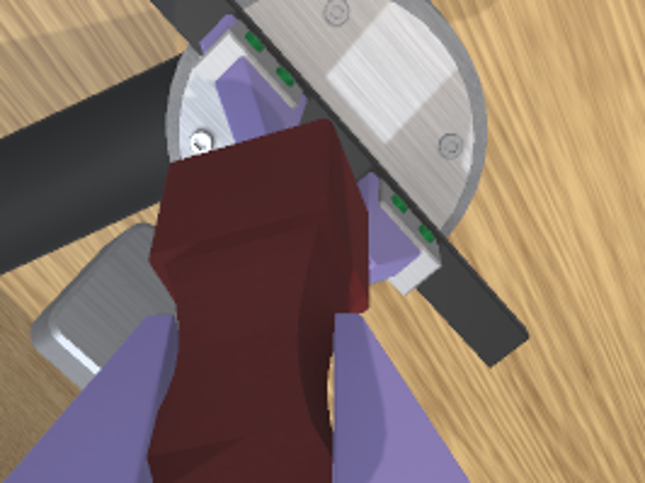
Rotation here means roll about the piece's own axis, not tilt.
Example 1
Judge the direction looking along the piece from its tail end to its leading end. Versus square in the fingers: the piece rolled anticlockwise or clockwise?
anticlockwise
